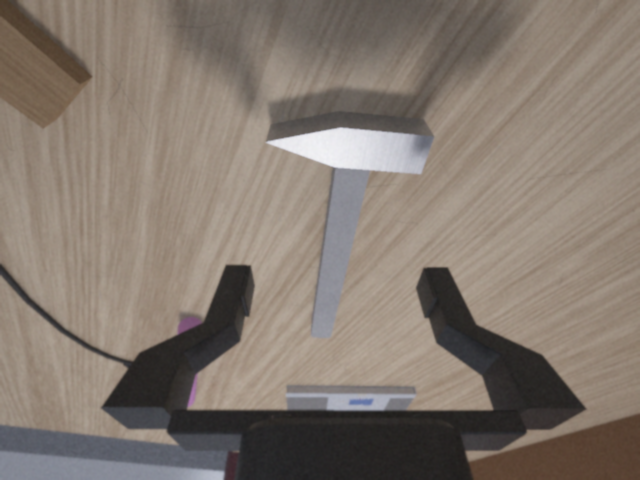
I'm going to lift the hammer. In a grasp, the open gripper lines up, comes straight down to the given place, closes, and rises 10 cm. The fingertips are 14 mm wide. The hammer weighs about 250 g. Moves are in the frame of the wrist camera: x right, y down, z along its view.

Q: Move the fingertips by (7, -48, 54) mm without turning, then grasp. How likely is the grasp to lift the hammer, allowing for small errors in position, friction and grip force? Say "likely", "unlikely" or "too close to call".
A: likely

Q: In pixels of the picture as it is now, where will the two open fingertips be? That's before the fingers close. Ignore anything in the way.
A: (285, 183) and (402, 185)
